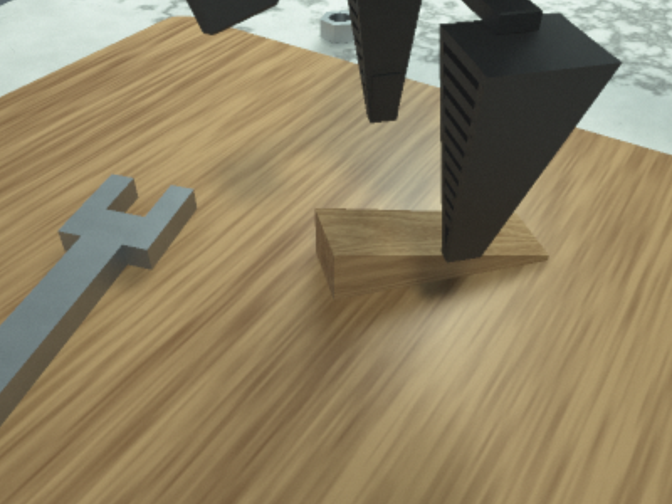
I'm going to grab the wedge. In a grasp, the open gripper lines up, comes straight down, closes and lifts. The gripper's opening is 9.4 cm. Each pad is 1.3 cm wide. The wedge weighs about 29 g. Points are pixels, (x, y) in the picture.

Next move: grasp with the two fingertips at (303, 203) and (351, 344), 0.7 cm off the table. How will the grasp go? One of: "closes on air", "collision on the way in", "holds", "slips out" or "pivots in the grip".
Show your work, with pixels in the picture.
Way in: clear.
The fingers overlap it by 1.8 cm from their tips.
Width at the pads: 3.2 cm
Once gripped, the pads press on it head-on.
Weight: about 29 g
Center of mass: (404, 246), 3.6 cm horizontally from the middle of where it's gripped
The pads can hold that.
Answer: holds
